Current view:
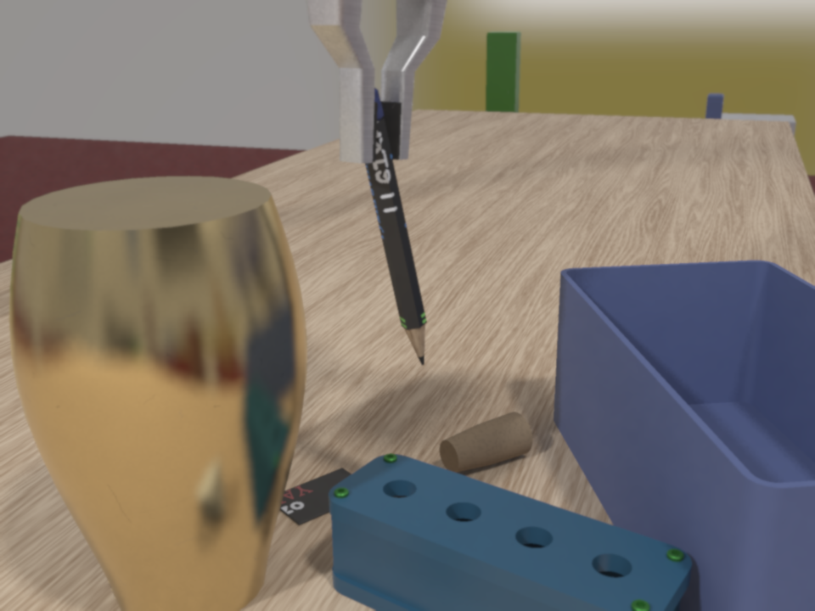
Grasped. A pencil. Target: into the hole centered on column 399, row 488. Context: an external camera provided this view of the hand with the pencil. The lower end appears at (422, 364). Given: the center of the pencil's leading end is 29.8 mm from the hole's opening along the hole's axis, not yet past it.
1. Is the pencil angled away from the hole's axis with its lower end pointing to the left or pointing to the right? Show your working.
Lower end at (422, 364)
50 mm back along its center line: (395, 239)
If it were straight, that would be at (422, 233)
The difference has a component of 26.4 px to the left
At about 2.87 px/mm, that's 26.4 / 2.87 = 9.2 mm
Its back end leans asin(9.2 / 50) = 11° that way, so its lower end points to the right
=> right

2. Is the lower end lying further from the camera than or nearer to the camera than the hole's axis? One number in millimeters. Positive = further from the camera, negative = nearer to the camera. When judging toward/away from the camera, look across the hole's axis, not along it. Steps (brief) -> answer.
Lower end at (422, 364), hole at (399, 488)
Gap along the axis ≈ 29.8 mm
Pushed straight in, it lands at (423, 436)
Its miss has a component of 51.5 px further from the camera
Scale that way ≈ 1.39 px/mm
Offset = 51.5 / 1.39 = 37.1 mm
=> 37.1

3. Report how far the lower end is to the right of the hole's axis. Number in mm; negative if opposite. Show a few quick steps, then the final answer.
Lower end at (422, 364), hole at (399, 488)
Gap along the axis ≈ 29.8 mm
Pushed straight in, it lands at (423, 436)
Its miss has a component of 24.3 px to the right
Scale that way ≈ 2.77 px/mm
Offset = 24.3 / 2.77 = 8.8 mm
=> 8.8

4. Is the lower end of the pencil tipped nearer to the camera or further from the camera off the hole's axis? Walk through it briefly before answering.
If it were straight, the pencil would be seen about 67° from end-on
It's seen about 63° from end-on
Its back end leans 67 - 63 = 4° nearer to the camera, so its lower end points further from the camera
=> further

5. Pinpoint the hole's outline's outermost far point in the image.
(399, 479)

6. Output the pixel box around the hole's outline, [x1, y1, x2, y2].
[382, 479, 416, 497]

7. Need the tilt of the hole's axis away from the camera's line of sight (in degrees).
59
